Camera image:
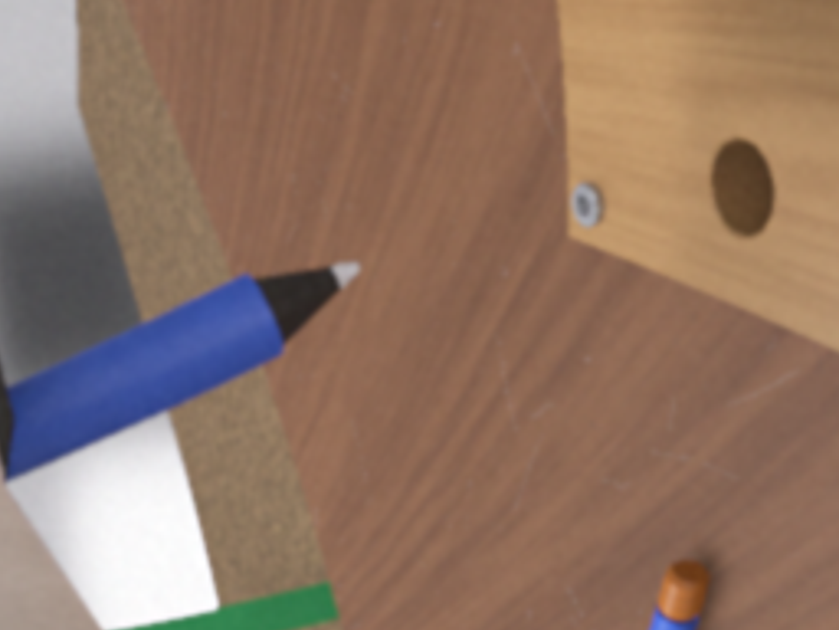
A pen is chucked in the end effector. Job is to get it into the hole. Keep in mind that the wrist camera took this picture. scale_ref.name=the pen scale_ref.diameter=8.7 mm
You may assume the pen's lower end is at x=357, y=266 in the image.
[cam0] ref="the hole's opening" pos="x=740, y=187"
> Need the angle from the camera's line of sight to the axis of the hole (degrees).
44°

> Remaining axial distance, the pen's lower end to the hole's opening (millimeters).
43.8 mm

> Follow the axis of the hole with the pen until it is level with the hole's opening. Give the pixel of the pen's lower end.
x=680, y=196

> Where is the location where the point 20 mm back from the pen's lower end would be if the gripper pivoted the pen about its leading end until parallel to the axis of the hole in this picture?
x=164, y=303

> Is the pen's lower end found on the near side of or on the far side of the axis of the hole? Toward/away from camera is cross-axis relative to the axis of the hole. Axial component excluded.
Far side

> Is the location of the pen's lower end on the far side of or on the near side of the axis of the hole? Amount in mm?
Far side, 10.4 mm

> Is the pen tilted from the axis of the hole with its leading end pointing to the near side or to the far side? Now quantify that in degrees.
Near side, 9°

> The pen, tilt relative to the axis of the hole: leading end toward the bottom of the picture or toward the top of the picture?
Up

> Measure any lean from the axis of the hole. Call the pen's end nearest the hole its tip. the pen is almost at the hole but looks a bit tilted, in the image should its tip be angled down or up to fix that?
its tip should be angled down.
